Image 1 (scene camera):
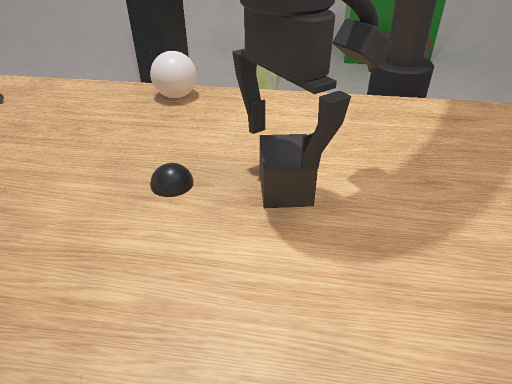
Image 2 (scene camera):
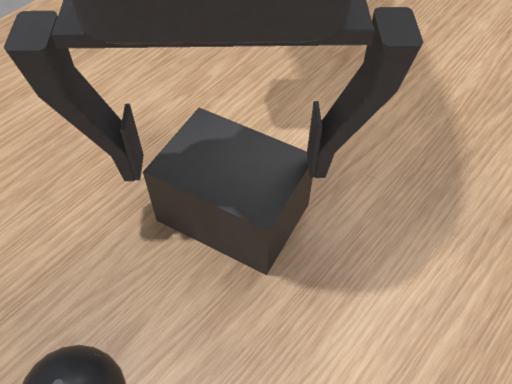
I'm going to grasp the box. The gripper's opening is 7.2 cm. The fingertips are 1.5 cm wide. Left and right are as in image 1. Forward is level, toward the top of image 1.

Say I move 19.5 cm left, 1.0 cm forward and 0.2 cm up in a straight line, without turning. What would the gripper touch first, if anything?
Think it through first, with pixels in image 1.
Path of the gripper's tip: (281, 148) to (67, 142)
Height above the table: 4.3 cm to 4.5 cm
Nothing is in the way.
Answer: Nothing
